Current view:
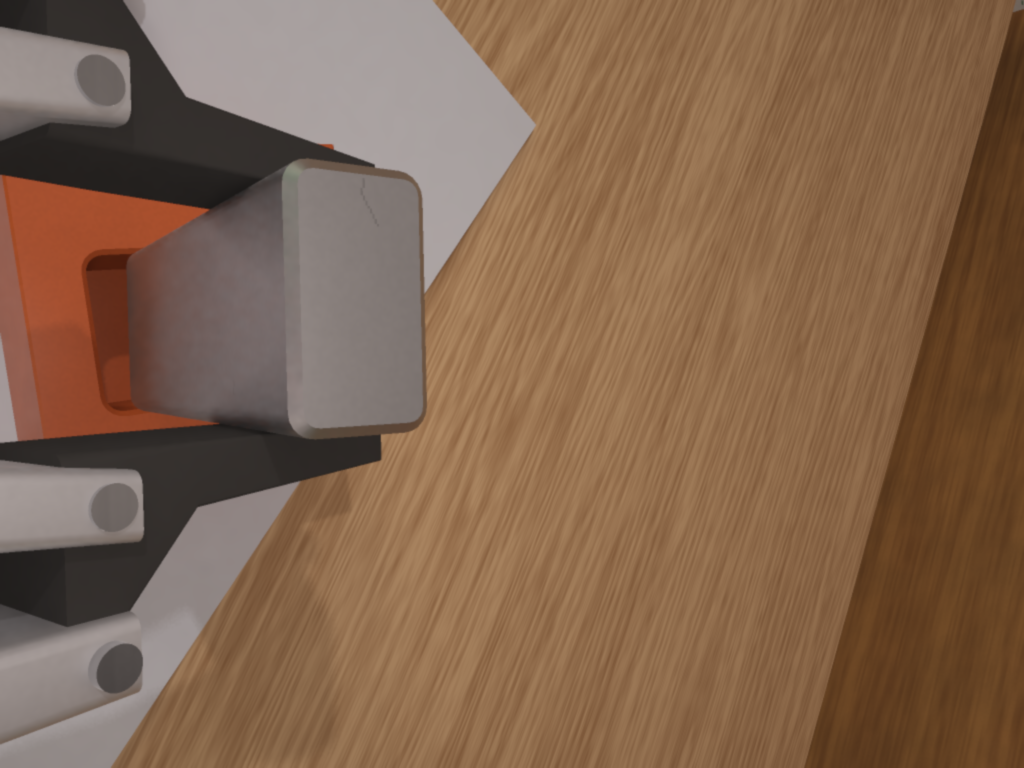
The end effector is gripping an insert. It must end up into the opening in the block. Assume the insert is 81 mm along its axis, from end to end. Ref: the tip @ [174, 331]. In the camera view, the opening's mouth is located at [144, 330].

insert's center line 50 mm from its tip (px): [265, 316]
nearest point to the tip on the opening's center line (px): [157, 328]
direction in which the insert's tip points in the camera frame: [-0.58, -0.01, 0.82]
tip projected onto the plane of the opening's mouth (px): [160, 333]

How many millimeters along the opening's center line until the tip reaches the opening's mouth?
Hard to tell when looking along the axis: about 0 to 14 mm. A look from the side would help.

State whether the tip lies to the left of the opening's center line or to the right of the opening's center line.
right
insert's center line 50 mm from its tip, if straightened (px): [277, 317]
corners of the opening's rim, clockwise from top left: [84, 255], [179, 251], [199, 400], [108, 413]

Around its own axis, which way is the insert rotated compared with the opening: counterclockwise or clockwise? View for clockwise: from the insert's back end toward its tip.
clockwise

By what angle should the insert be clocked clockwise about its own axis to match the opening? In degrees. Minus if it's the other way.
-6

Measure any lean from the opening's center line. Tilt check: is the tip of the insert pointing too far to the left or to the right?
right

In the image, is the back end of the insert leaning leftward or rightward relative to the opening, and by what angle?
Leftward, 2°

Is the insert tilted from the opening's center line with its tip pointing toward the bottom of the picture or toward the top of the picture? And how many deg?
0 deg

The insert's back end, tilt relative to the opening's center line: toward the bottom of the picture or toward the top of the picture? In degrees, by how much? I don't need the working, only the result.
0 deg
